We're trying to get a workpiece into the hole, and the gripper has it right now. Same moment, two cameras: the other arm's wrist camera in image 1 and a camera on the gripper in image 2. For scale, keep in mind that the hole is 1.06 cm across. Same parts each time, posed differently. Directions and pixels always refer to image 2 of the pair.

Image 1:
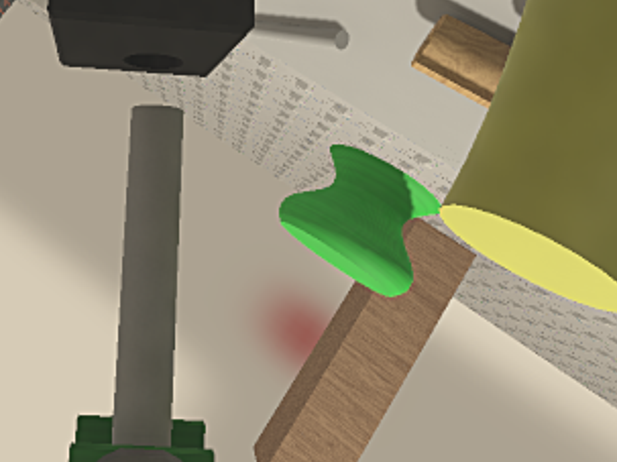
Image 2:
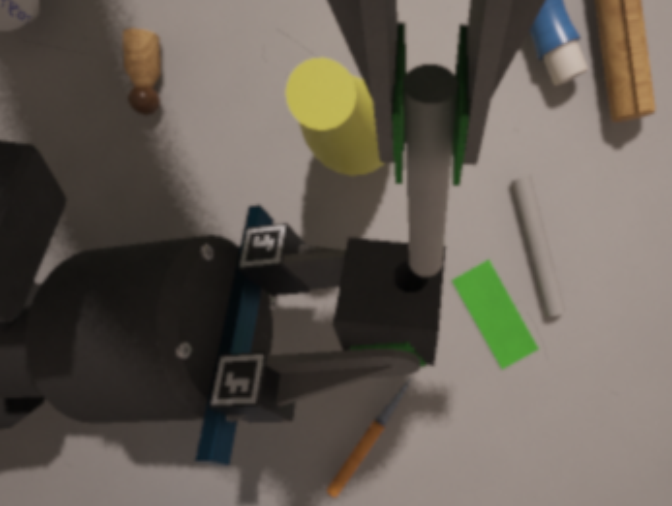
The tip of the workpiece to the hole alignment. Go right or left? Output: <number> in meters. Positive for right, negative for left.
-0.0043

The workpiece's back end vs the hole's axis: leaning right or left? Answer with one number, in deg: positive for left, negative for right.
1

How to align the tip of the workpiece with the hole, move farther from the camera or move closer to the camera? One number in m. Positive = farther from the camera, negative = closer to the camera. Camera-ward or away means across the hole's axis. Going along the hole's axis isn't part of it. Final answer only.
-0.0013

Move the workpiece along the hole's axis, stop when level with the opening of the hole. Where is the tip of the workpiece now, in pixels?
(425,273)

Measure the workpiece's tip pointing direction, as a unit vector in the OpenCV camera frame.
[-0.01, 0.46, 0.89]

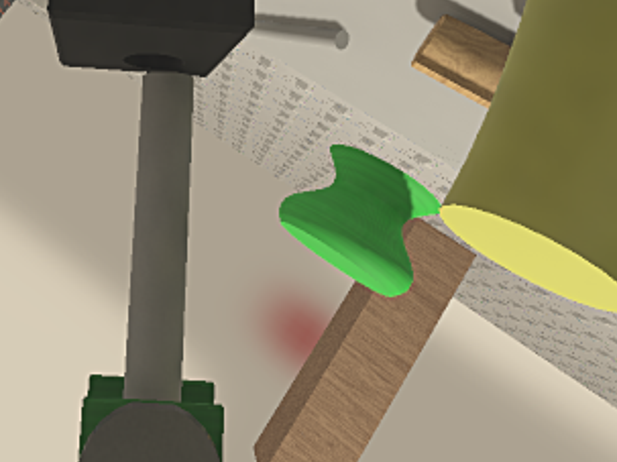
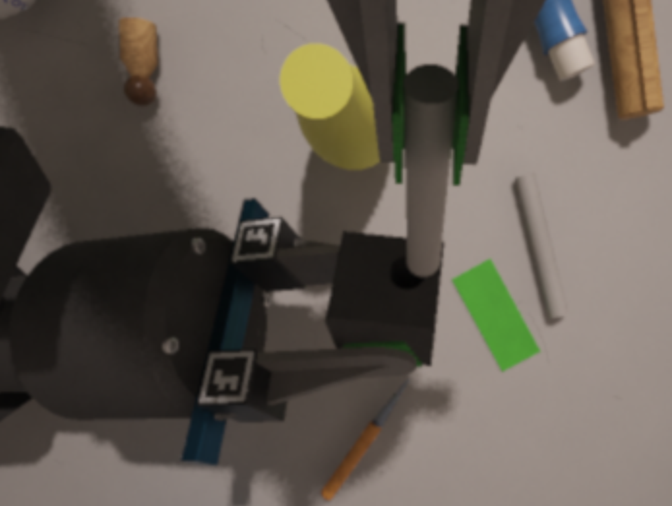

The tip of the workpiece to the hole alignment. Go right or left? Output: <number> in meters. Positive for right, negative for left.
-0.0046

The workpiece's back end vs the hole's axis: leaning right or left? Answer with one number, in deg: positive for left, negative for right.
0

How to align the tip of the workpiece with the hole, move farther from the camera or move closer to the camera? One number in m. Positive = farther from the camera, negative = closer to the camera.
-0.0028

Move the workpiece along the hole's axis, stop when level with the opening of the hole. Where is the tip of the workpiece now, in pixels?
(423,264)

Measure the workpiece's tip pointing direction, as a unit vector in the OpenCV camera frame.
[-0.02, 0.45, 0.89]

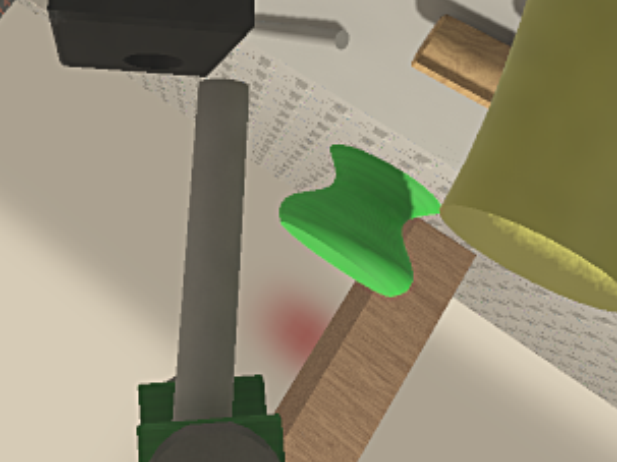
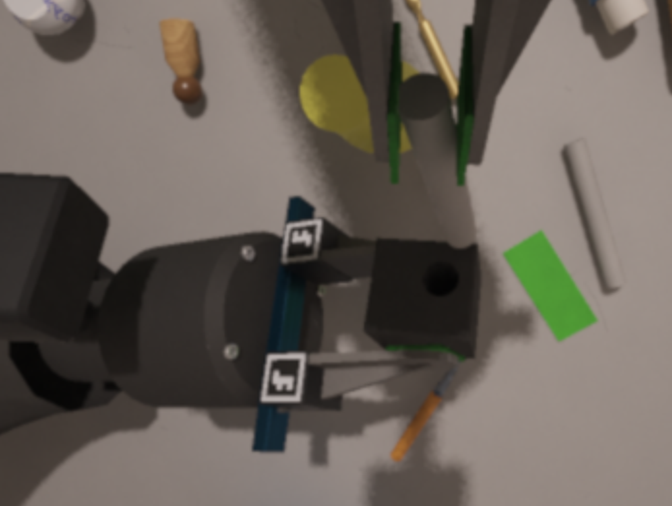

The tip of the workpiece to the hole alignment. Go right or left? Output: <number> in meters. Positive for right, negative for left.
-0.0089

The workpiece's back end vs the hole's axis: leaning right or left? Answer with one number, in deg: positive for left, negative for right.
2

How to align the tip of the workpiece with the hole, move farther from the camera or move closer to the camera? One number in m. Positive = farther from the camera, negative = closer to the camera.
-0.0113

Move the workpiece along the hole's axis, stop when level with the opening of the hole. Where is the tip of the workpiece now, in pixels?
(461,235)

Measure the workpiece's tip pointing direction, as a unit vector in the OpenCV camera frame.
[0.16, 0.29, 0.94]

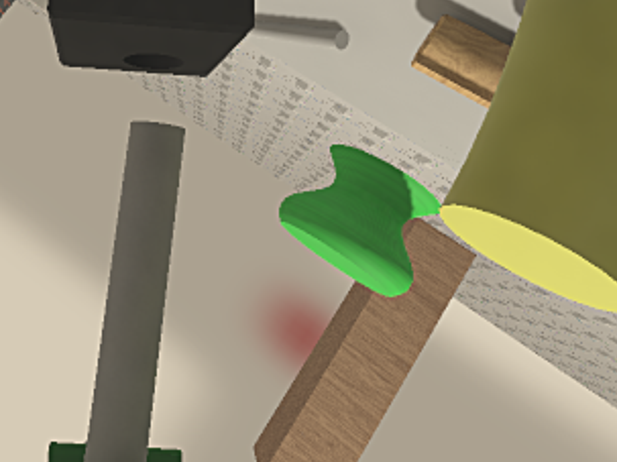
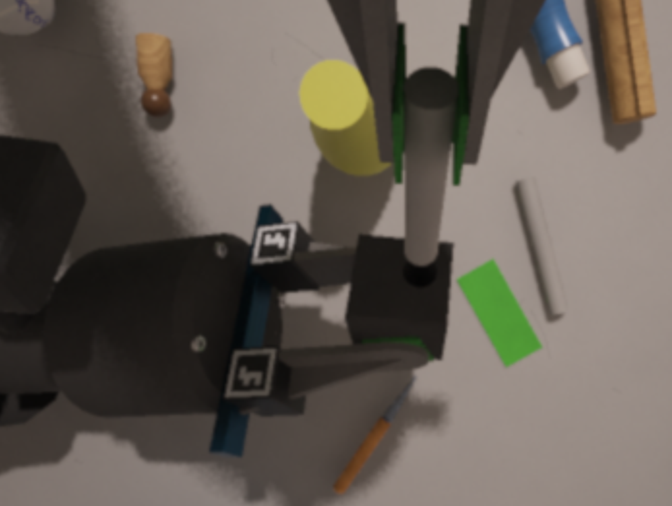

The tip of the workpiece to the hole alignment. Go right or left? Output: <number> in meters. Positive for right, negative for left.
-0.0001

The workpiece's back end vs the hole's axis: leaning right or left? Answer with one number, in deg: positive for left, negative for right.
-1

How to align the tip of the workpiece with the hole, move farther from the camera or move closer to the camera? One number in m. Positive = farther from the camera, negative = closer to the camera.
-0.0014

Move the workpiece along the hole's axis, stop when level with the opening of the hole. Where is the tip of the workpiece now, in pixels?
(420,267)

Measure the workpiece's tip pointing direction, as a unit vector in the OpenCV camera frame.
[-0.04, 0.39, 0.92]

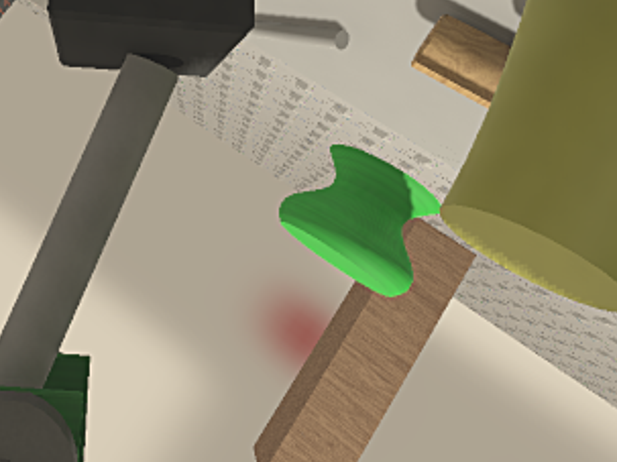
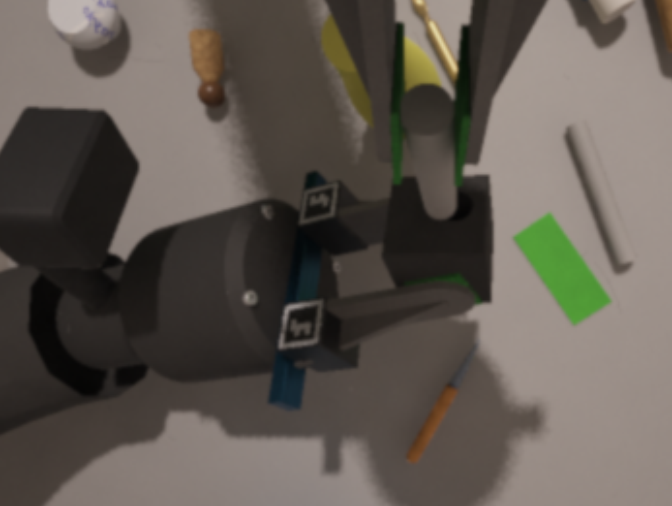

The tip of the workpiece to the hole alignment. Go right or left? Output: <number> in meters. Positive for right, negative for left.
0.0041

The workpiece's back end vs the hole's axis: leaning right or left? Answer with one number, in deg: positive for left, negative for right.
-2

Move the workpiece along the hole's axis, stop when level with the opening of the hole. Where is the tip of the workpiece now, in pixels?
(441,207)

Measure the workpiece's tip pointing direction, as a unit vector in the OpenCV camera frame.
[0.06, 0.13, 0.99]
